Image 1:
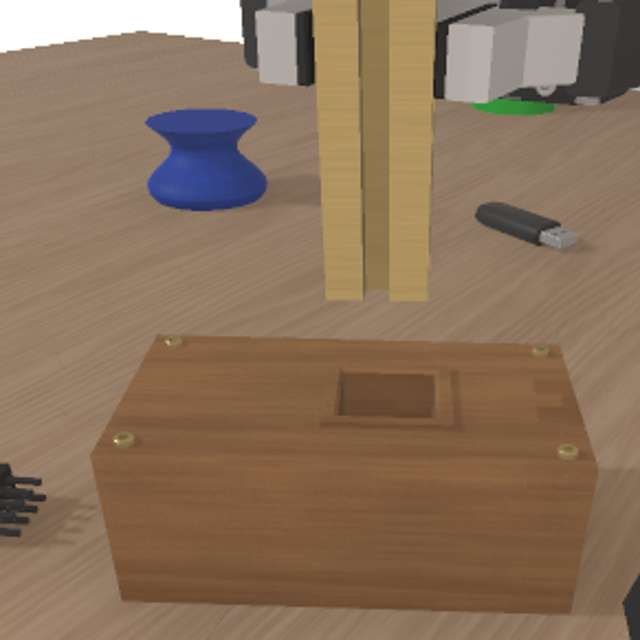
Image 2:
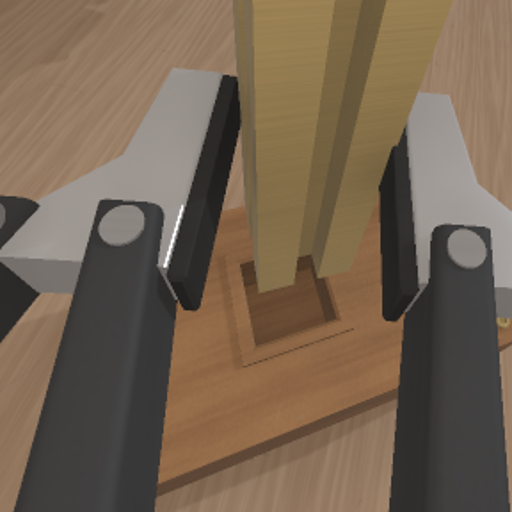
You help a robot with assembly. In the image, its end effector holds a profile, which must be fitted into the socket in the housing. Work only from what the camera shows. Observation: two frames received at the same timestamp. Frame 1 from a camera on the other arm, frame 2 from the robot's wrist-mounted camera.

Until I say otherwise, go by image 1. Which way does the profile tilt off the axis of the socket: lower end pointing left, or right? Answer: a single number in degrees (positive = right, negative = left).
1.2
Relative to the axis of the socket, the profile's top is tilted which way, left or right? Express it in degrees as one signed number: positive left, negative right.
1.2
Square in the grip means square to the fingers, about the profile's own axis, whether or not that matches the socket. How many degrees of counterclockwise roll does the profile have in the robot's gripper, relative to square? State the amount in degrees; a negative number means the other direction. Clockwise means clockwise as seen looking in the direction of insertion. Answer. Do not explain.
17.5
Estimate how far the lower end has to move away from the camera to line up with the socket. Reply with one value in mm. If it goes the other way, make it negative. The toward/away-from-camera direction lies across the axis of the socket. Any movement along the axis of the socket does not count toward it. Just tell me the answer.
2.3
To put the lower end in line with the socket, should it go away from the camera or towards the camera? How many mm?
Away, 2.3 mm
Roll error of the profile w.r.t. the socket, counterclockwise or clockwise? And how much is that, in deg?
Clockwise, 2.6 degrees
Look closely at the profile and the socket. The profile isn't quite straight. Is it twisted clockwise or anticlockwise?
clockwise
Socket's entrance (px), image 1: [388, 391]
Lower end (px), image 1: [380, 281]
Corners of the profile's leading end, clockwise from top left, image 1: [337, 263], [430, 265], [427, 301], [326, 299]
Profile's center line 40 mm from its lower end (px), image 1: [378, 64]
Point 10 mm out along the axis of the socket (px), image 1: [389, 350]
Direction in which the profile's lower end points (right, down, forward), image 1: [0.01, 0.80, 0.60]
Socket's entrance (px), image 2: [287, 289]
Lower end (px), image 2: [295, 238]
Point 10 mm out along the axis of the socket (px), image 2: [287, 276]
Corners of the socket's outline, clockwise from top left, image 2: [239, 262], [314, 242], [337, 318], [255, 345]
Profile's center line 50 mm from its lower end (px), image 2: [314, 91]
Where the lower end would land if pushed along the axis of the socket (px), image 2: [292, 279]
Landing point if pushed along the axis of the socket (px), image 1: [378, 396]
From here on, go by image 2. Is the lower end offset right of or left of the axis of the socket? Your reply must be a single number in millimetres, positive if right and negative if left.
1.3
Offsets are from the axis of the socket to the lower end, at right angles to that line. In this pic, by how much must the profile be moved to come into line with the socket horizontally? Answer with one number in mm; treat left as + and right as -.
+1.3 mm
